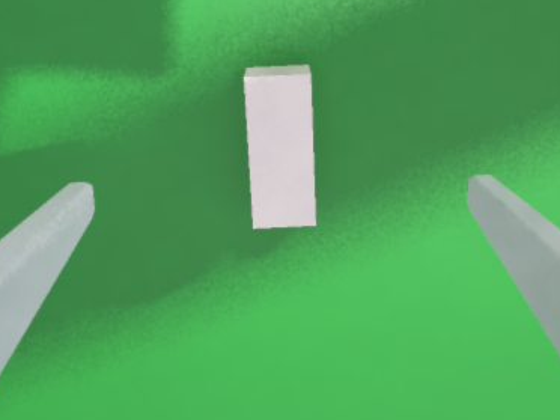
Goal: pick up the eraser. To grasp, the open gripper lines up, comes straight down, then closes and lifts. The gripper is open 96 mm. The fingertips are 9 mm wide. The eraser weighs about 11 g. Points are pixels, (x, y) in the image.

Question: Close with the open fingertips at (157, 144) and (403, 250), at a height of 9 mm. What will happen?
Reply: It slips out of the fingers as they lift.
